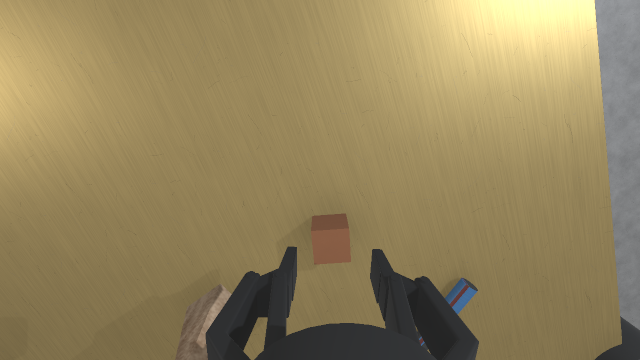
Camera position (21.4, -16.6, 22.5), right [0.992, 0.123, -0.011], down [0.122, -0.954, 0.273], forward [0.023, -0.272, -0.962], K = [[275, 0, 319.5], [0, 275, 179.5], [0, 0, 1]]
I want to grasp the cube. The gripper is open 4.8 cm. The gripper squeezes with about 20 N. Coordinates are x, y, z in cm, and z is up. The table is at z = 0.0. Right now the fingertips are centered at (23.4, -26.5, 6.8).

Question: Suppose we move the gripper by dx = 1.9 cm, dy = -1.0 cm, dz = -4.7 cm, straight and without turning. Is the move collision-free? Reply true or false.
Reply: false

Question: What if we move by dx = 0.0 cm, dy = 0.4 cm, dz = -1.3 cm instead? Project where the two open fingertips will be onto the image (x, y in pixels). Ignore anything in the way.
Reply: (299, 245) and (368, 247)

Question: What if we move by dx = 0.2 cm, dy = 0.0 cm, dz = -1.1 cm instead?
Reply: (301, 252) and (371, 254)
